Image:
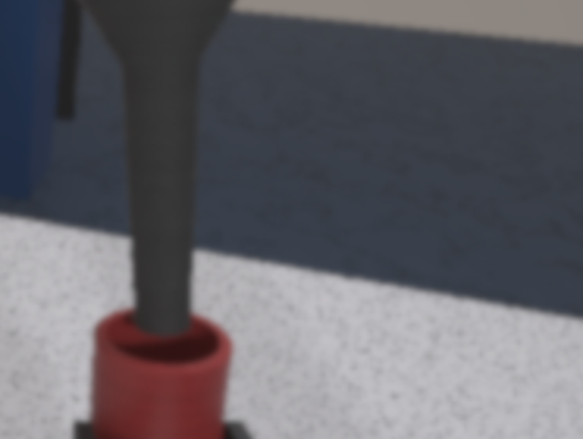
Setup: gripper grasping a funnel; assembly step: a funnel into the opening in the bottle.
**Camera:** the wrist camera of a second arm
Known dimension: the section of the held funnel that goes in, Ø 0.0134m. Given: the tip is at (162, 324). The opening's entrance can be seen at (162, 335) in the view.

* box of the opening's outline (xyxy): [104, 309, 220, 364]
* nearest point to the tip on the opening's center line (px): (162, 332)
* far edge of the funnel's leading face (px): (163, 313)
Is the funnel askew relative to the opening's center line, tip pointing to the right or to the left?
right
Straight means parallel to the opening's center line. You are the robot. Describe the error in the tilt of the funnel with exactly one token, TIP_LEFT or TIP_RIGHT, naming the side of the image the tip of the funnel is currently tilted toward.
TIP_RIGHT
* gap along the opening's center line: 1 mm
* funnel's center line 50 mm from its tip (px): (160, 56)
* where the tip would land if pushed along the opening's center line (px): (162, 327)
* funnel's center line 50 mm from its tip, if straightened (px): (186, 57)
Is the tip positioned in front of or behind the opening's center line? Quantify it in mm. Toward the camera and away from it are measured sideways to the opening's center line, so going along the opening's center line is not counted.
behind, 3 mm
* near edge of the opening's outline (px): (159, 364)
